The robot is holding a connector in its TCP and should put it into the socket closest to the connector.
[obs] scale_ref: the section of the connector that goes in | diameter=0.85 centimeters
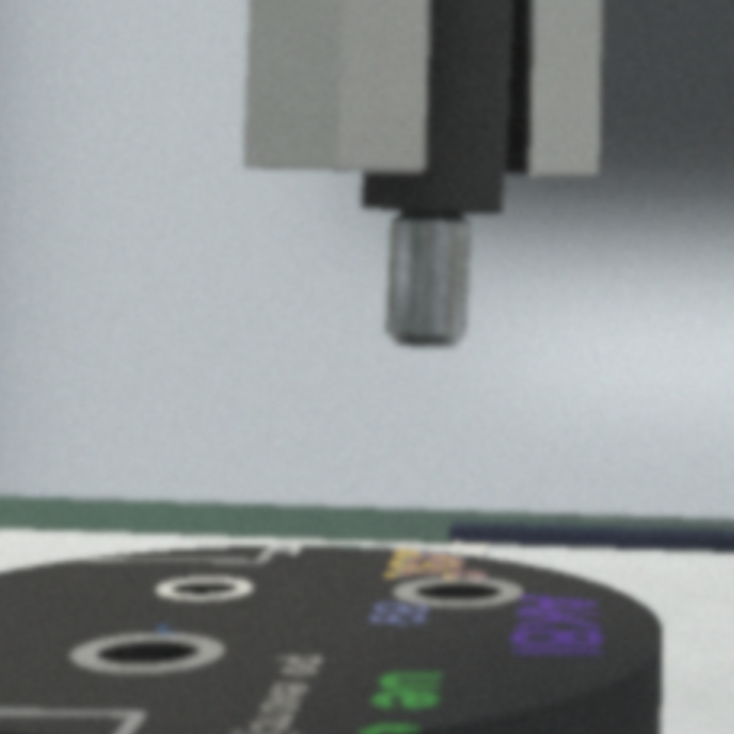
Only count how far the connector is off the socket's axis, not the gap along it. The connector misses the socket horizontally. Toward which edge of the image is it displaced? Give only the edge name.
left

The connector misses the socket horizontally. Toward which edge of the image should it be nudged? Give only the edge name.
right

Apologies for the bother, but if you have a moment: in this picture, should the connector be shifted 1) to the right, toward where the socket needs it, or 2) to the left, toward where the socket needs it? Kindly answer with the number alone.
1

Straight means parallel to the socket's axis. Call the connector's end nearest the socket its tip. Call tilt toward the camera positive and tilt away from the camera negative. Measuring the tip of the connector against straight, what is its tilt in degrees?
+3°

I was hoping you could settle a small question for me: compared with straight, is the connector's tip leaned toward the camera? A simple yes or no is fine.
Yes

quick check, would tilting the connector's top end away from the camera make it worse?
yes
